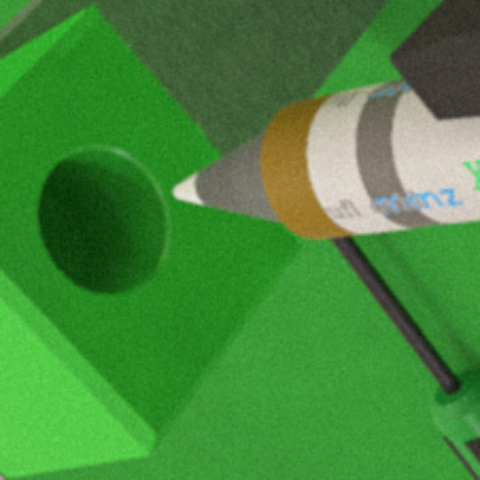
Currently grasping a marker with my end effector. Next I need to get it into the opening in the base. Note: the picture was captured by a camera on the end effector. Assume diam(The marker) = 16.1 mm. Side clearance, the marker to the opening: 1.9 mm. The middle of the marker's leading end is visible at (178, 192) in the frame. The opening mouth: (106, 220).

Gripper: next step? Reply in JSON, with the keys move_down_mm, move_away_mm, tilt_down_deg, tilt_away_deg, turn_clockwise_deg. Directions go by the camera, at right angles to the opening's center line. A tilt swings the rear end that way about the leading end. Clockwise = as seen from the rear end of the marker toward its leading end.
{"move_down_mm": 0.0, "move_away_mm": 0.0, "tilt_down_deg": -8, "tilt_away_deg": -3, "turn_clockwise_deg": 0}
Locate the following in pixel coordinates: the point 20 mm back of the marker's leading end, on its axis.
(287, 173)
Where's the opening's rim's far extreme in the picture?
(162, 198)
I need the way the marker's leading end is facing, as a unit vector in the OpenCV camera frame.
[-0.70, 0.11, 0.70]
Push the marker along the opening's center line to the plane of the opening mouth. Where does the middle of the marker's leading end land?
(106, 220)
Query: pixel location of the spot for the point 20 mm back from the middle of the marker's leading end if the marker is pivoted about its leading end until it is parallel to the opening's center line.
(273, 155)
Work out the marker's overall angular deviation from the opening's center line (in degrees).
8.3
